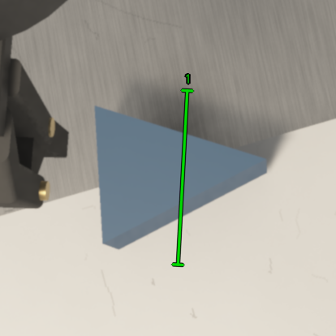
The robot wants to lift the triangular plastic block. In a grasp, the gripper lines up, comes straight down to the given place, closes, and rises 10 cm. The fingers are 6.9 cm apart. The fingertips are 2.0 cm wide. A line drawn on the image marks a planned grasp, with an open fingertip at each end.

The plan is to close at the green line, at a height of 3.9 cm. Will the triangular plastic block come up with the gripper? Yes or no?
Yes
